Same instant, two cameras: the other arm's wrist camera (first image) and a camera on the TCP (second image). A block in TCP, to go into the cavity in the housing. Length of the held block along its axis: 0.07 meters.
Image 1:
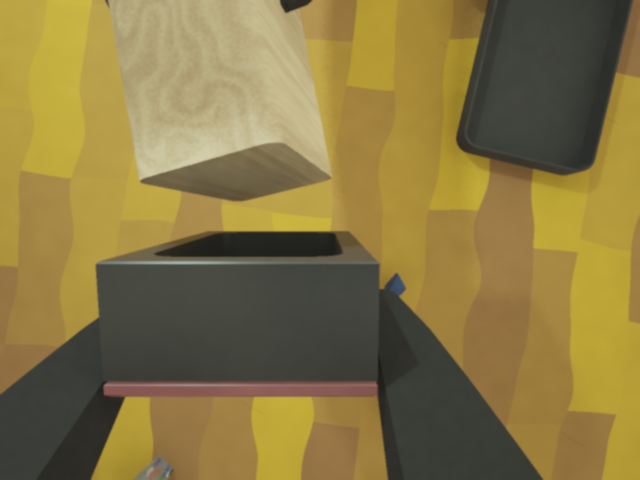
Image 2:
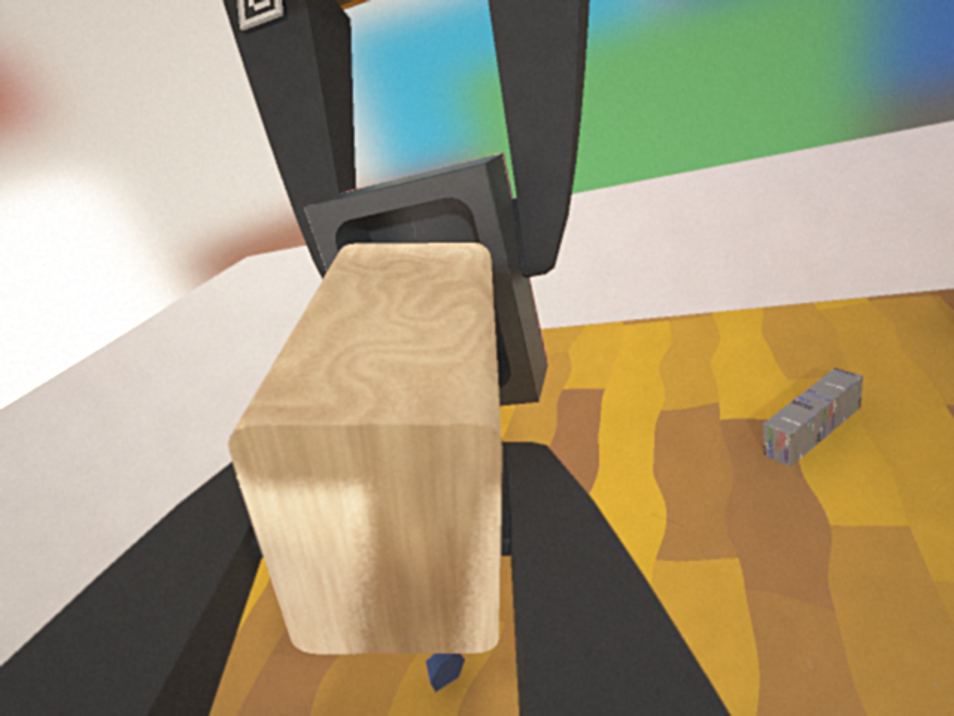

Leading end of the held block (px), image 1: (253, 180)
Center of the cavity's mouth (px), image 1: (265, 241)
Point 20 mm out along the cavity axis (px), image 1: (263, 171)
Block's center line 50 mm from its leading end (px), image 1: (223, 18)
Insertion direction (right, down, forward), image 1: [0.00, 0.99, 0.11]
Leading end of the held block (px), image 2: (420, 340)
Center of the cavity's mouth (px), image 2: (424, 308)
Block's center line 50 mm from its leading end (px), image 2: (397, 470)
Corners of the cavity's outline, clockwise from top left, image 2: (328, 224), (468, 192), (515, 387), (389, 401)
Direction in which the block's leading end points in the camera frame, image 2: [0.00, -0.53, 0.85]
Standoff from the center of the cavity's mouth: 17.8 mm
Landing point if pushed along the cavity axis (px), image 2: (438, 316)
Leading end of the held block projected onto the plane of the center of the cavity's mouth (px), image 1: (254, 239)
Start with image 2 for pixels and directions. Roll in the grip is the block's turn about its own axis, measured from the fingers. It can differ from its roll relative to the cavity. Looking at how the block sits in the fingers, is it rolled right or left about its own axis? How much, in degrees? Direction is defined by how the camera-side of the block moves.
0°
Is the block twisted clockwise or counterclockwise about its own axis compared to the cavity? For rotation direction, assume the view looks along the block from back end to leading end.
Clockwise
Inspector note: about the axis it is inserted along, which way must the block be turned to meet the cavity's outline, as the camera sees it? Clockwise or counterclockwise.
counterclockwise
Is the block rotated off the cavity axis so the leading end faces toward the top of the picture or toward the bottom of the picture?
Up
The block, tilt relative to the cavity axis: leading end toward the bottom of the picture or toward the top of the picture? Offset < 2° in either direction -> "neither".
Up
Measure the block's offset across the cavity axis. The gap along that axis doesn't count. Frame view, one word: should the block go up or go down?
up
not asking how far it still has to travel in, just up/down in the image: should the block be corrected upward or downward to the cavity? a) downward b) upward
b
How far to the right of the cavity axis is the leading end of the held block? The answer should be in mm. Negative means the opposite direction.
4.3
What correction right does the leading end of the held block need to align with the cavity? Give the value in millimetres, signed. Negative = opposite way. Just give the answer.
-4.3
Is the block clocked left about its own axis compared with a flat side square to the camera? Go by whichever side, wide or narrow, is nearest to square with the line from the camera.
Yes
